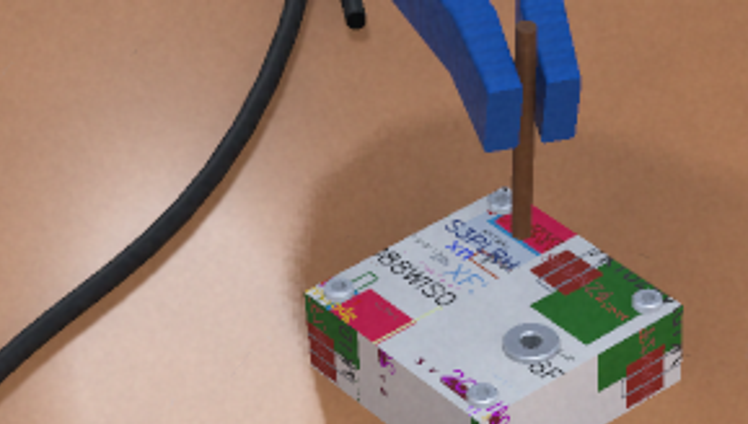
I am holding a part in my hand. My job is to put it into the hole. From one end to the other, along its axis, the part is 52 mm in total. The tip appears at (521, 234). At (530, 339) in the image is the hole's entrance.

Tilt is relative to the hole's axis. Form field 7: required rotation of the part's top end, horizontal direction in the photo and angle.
Left, 2°

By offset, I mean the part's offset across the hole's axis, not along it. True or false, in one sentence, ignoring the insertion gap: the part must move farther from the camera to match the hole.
False, it must not move farther from the camera.

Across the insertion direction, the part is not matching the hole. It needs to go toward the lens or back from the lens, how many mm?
Toward the lens, 7.7 mm.

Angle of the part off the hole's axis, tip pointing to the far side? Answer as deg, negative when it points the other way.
-1

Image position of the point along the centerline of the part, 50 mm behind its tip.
(526, 33)

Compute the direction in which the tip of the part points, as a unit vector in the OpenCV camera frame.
[-0.03, 0.72, 0.70]

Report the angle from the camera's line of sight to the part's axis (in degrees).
54 deg

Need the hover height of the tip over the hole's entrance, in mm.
22.8 mm

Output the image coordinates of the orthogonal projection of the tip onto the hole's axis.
(529, 256)

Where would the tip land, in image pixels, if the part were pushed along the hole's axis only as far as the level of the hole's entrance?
(522, 317)
